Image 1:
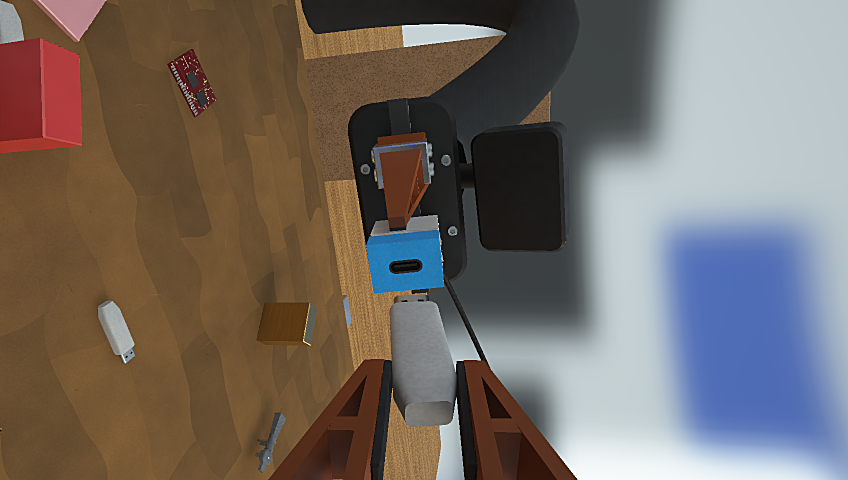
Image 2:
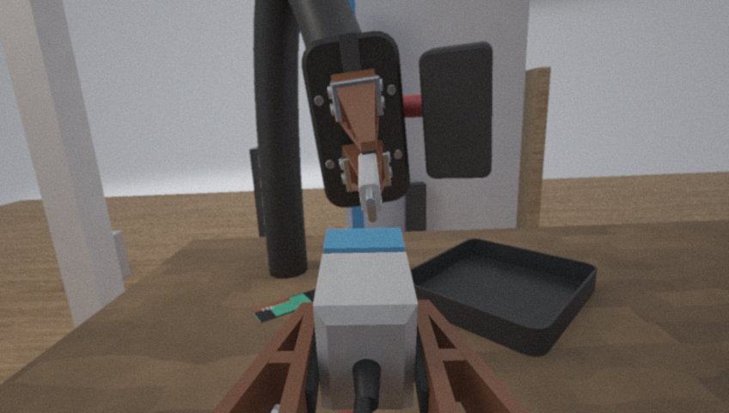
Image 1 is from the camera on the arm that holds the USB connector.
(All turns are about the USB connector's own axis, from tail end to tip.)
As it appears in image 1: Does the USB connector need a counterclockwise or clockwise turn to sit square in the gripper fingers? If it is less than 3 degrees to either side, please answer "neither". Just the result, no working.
neither
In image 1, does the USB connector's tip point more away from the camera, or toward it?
Away
